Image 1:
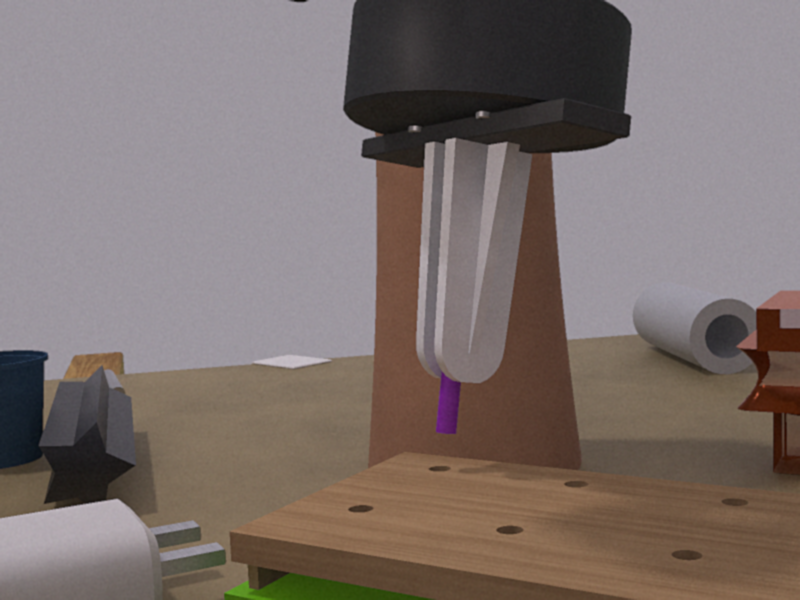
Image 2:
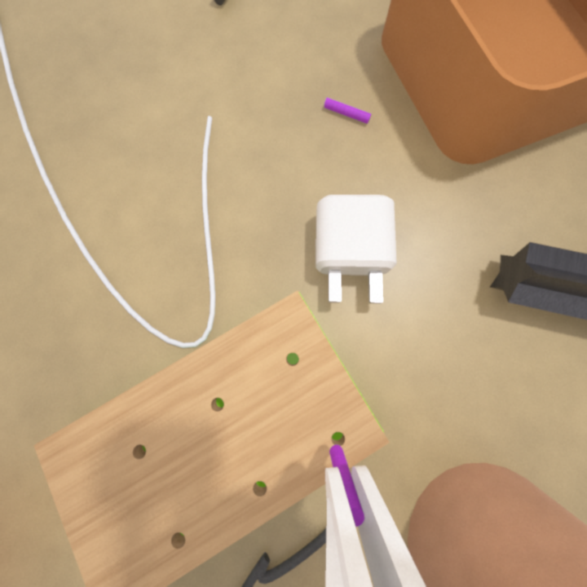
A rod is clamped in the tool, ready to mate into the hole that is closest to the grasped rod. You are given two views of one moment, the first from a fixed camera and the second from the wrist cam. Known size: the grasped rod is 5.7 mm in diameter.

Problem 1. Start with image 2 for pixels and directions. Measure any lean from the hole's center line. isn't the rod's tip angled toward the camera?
yes

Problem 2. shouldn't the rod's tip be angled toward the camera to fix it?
no

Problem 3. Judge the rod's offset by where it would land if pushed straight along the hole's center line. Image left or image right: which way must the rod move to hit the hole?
Image right
